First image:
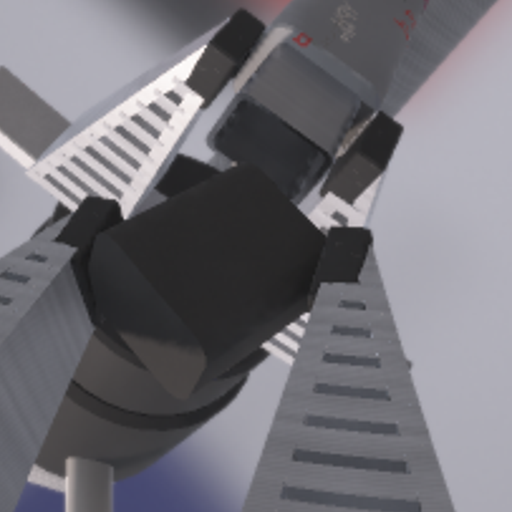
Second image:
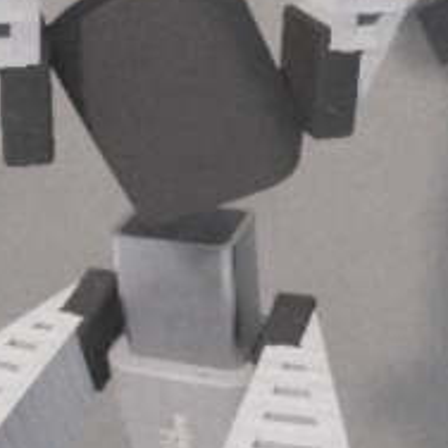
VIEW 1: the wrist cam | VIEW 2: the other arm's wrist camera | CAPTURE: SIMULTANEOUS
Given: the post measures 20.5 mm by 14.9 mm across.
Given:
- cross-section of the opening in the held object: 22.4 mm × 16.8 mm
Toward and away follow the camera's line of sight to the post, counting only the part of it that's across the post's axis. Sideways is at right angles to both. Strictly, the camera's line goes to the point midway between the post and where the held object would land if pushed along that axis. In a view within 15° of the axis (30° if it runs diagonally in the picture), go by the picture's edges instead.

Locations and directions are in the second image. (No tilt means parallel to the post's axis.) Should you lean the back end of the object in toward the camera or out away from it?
away

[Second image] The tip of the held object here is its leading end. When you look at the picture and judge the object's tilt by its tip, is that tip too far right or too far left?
The tip is too far right.

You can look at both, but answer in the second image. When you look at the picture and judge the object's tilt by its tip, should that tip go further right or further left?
The tip should go further left.

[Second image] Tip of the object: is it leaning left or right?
Right.

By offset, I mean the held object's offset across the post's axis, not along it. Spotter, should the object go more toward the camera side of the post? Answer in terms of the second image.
No

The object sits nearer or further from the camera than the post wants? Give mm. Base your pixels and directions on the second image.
Nearer, 8.1 mm.

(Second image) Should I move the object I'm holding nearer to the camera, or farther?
I should move it farther.

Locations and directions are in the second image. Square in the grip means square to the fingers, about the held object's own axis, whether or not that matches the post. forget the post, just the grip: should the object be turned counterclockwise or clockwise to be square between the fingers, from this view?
counterclockwise

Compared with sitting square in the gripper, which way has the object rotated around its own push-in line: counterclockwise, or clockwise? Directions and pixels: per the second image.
It has rotated clockwise, by 30.6 degrees.

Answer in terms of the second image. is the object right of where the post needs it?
yes

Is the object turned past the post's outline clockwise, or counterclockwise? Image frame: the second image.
counterclockwise
